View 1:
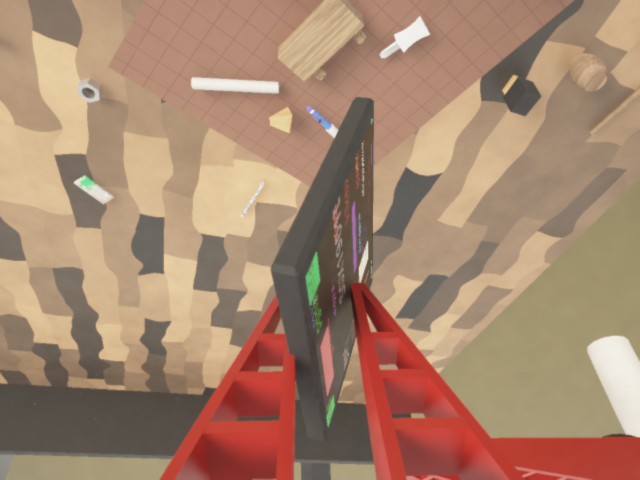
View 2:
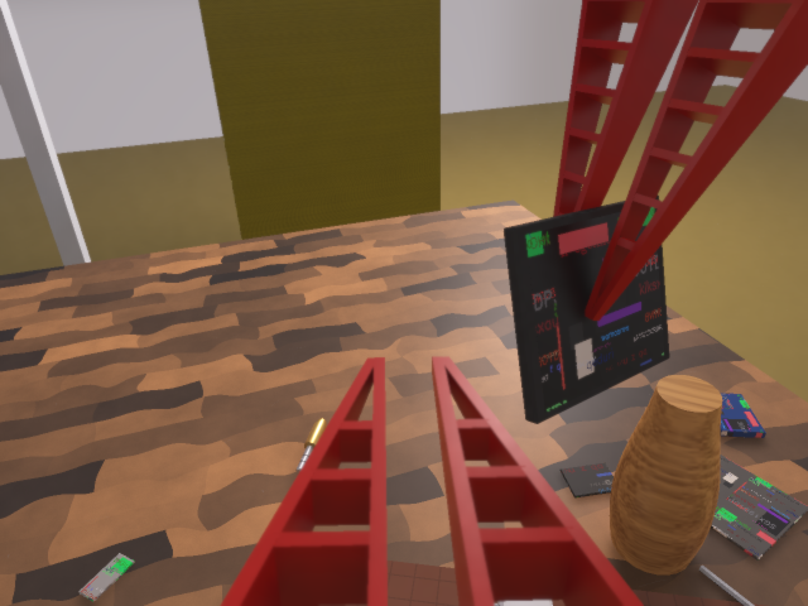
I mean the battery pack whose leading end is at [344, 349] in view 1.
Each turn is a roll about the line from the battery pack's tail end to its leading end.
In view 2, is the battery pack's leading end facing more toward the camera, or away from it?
Toward
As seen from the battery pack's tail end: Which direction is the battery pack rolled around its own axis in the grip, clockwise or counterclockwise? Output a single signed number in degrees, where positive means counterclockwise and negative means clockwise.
-19
